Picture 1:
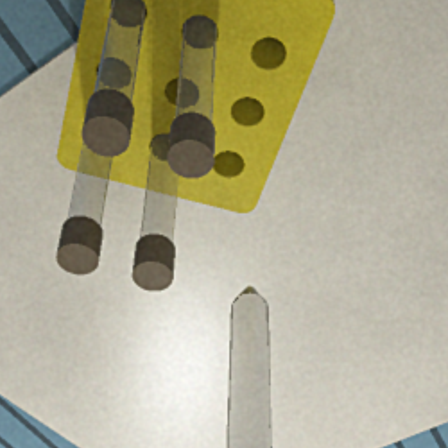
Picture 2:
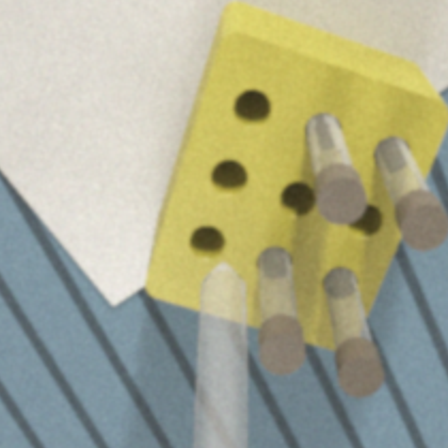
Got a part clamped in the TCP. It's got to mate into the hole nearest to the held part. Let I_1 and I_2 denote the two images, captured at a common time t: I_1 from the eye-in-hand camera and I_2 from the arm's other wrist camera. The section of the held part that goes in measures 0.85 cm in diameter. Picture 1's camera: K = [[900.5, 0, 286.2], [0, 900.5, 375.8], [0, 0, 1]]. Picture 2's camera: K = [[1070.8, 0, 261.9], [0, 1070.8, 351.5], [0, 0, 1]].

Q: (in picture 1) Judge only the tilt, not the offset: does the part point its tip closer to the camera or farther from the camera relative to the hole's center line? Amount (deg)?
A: 10 deg farther
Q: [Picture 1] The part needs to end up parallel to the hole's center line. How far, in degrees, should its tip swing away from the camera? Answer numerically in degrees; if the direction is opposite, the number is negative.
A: -10
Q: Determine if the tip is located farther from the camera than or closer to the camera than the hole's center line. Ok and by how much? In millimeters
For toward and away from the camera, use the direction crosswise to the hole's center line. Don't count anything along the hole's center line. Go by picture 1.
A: 2.9 mm farther
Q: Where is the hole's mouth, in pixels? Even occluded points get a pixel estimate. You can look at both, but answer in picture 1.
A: (247, 112)
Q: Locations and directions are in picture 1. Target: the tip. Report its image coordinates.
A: (249, 289)
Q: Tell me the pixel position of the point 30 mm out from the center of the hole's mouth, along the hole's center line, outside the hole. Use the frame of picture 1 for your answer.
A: (247, 180)
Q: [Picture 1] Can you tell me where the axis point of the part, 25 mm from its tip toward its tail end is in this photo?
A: (249, 357)
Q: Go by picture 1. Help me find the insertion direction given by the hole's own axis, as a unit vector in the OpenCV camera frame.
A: [-0.02, -0.77, 0.64]
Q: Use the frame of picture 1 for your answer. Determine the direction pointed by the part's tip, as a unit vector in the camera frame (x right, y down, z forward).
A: [-0.03, -0.64, 0.77]
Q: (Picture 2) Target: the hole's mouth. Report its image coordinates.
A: (229, 177)
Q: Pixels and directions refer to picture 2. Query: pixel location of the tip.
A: (223, 267)
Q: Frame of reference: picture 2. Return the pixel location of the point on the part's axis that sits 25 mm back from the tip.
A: (222, 343)
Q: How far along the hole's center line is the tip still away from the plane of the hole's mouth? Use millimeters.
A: 66.0 mm
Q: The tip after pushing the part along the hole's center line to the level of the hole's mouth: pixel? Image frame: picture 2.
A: (226, 166)
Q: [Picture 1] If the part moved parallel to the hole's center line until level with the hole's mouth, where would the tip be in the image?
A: (250, 121)
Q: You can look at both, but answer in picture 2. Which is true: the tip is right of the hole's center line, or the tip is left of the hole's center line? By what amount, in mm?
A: 0.8 mm left
